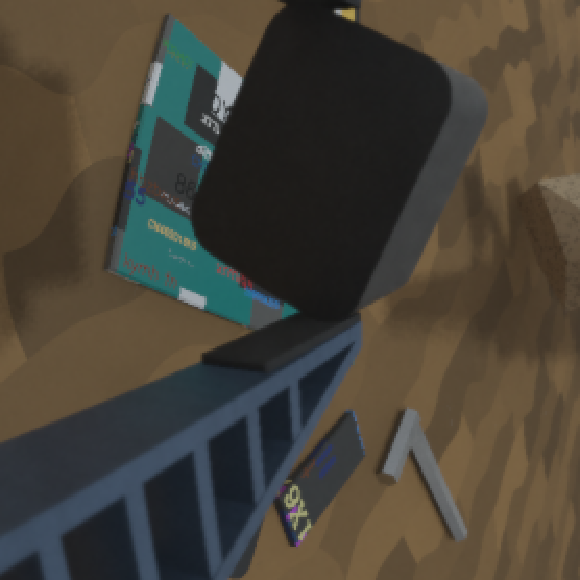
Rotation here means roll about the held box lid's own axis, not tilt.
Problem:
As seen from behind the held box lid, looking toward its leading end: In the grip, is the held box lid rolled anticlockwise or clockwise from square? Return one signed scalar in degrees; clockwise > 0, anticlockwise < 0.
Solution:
26
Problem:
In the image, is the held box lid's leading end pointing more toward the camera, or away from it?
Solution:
away
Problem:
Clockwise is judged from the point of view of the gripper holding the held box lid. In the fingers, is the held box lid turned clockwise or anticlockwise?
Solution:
clockwise
